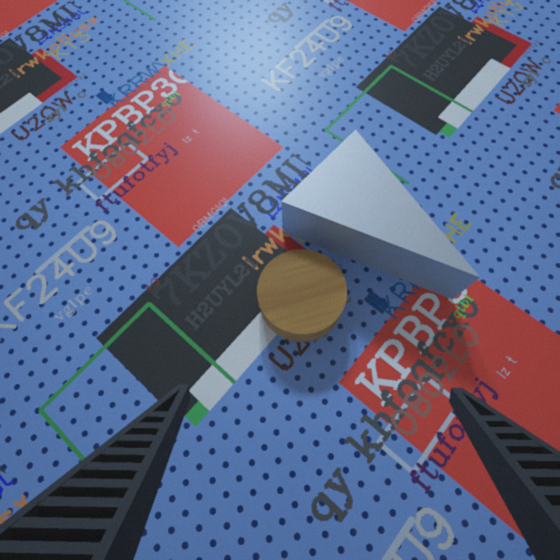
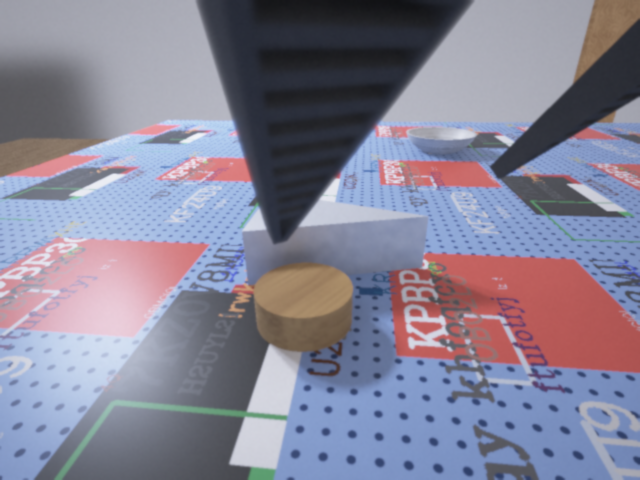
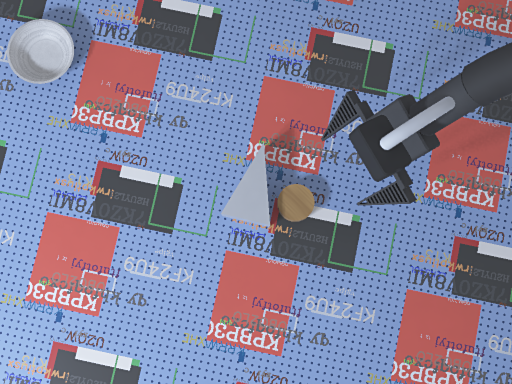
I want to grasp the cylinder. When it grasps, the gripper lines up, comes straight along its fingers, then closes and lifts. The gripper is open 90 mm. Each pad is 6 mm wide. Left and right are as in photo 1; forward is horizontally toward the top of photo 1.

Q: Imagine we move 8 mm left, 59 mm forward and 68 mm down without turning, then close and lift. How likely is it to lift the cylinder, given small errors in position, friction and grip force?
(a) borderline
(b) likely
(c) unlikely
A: a

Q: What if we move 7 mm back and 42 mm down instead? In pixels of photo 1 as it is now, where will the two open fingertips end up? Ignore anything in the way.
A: [210, 416] and [415, 419]

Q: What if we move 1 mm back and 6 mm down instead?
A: [193, 397] and [443, 400]
